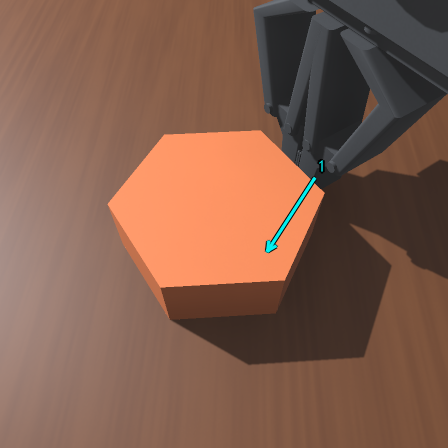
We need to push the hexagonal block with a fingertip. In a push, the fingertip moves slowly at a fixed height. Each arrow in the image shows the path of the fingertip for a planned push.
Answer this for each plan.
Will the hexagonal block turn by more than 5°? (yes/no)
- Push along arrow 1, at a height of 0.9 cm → yes
